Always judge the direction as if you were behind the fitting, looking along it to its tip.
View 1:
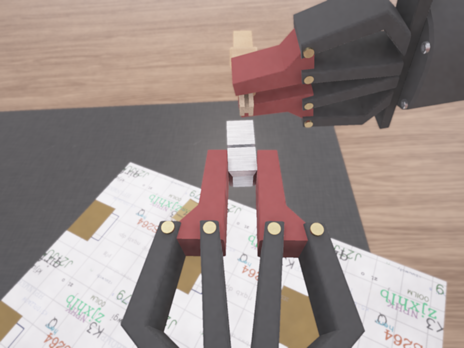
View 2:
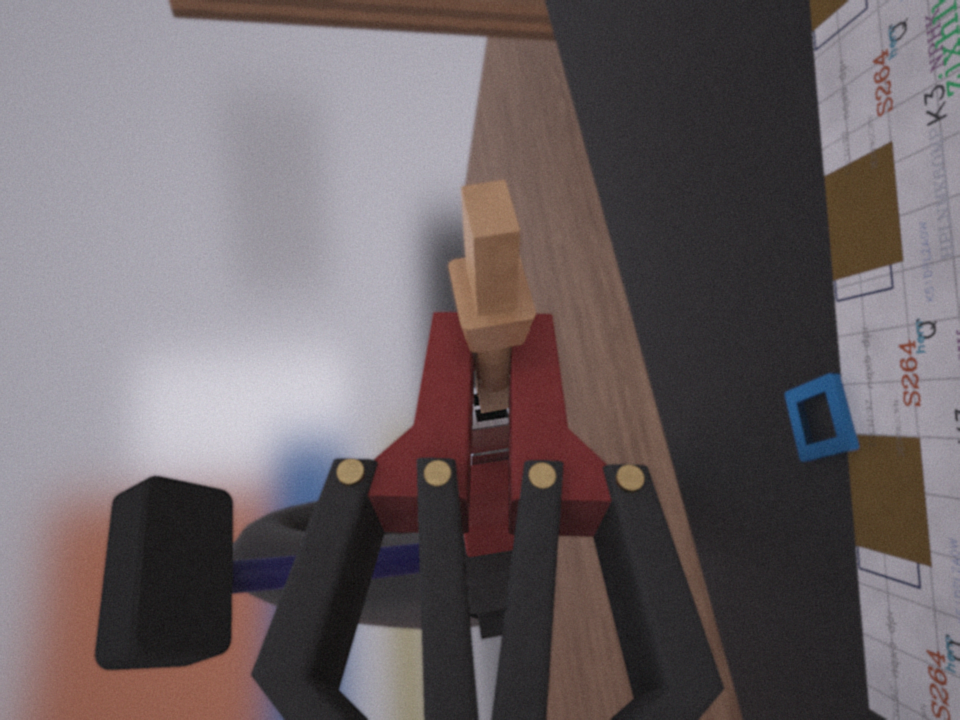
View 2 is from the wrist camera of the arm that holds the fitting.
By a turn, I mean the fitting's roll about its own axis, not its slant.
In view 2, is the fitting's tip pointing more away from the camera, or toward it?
away
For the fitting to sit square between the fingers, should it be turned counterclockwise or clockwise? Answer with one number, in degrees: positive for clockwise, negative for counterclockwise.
12
